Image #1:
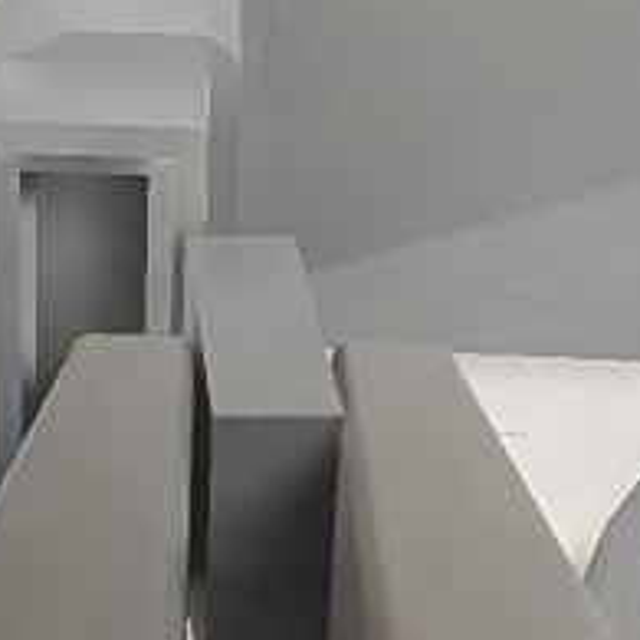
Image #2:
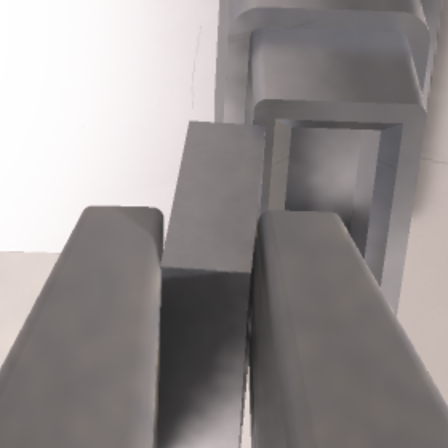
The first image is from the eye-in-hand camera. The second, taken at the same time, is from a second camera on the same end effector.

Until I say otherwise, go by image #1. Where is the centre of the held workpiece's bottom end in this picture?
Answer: (234, 382)
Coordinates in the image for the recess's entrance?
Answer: (81, 343)
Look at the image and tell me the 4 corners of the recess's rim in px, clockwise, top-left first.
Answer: (16, 179), (147, 183), (141, 495), (19, 491)
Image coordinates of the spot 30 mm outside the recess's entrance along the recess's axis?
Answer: (40, 576)
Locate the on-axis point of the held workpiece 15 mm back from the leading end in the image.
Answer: (256, 501)
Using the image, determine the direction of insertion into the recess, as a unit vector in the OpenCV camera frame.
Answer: [0.01, -0.44, 0.90]
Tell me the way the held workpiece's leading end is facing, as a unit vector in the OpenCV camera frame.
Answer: [-0.07, -0.48, 0.87]
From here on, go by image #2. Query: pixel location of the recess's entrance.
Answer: (326, 237)
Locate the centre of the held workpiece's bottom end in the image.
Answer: (222, 220)
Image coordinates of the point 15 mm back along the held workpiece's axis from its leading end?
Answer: (209, 314)
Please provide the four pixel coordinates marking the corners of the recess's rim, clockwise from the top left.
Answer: (292, 136), (382, 139), (357, 329), (275, 326)
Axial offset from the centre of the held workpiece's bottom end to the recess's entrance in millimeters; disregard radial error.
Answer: 0.8 mm
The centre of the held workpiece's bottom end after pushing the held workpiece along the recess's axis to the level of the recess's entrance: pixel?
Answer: (222, 215)
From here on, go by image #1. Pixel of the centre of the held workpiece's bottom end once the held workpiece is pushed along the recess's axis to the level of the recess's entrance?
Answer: (234, 377)
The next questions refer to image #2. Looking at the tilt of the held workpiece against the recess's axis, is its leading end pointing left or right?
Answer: Right
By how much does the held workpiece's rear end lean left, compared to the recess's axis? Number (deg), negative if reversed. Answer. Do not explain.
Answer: 4.2
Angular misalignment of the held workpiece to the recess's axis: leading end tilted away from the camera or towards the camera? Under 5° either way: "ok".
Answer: ok
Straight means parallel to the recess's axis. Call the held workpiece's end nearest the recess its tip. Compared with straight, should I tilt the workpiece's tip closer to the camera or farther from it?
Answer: Closer to the camera.
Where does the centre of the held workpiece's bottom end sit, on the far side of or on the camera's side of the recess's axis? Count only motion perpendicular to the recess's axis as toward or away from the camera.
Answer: Camera's side
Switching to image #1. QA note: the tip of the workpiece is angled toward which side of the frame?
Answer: Left
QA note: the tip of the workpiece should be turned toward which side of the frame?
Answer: Right
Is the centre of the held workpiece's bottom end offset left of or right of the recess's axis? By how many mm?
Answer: 9.5 mm right
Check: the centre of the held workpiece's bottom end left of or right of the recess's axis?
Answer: Right
